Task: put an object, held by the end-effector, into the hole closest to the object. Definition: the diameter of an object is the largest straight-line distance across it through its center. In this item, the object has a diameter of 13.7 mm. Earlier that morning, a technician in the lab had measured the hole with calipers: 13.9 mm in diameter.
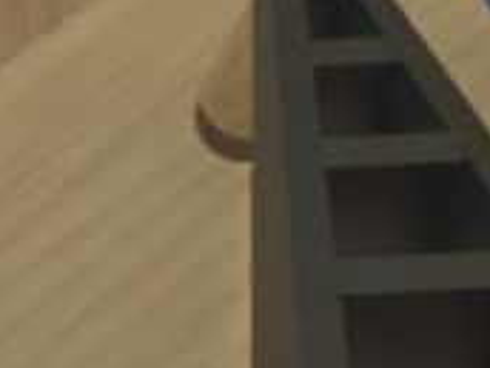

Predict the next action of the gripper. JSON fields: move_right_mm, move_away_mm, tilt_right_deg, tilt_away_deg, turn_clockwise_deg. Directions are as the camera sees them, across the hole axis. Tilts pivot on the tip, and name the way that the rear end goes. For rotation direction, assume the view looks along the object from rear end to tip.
{"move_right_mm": -0.2, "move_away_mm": 0.8, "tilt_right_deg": -14, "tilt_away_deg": -3, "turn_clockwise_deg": 0}

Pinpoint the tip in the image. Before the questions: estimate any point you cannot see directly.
[245, 95]

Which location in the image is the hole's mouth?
[242, 118]

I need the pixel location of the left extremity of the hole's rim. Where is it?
[196, 114]

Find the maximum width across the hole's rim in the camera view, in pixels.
95 px

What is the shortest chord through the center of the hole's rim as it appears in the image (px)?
84 px

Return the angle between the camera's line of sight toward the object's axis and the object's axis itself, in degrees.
28 degrees

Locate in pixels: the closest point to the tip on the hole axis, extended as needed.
[244, 90]

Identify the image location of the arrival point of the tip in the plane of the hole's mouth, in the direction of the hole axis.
[244, 123]

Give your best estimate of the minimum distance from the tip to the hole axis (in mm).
0.9 mm
